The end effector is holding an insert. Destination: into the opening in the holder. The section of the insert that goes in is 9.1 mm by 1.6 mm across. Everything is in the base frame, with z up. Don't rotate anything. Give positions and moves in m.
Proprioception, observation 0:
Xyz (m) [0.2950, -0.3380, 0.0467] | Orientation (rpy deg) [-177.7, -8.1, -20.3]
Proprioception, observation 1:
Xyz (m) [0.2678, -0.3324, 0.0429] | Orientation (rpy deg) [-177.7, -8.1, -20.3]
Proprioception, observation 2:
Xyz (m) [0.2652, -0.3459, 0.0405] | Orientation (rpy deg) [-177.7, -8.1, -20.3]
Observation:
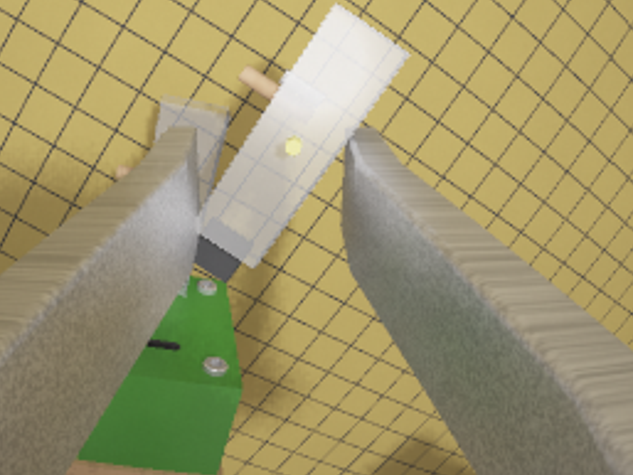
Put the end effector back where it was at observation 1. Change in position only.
[0.0026, 0.0135, 0.0024]
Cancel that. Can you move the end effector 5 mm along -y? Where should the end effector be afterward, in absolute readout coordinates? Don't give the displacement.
[0.2652, -0.3509, 0.0405]
